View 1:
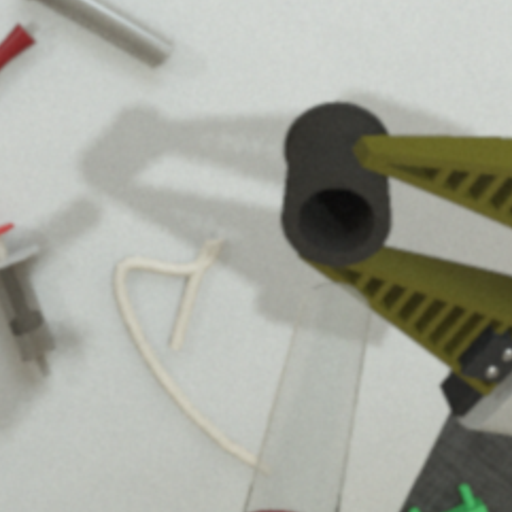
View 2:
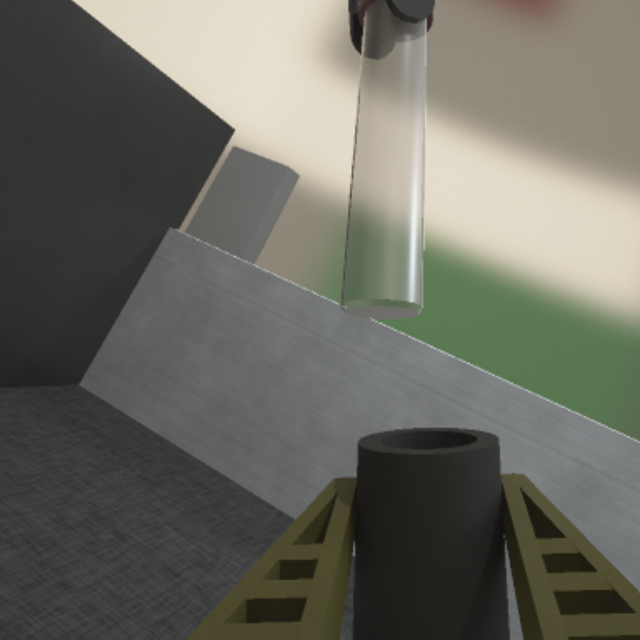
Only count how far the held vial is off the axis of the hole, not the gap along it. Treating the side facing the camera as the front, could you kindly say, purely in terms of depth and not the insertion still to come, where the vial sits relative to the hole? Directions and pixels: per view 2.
In front of it
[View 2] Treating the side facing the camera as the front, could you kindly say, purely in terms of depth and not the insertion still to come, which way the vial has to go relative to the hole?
Toward the back
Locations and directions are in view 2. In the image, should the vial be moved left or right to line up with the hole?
Right
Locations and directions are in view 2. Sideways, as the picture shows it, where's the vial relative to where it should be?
Too far left
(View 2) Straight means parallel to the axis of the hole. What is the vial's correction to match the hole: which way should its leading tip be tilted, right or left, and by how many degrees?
Right, 1.7 degrees
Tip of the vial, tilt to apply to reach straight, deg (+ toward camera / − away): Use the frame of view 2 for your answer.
-7.6°
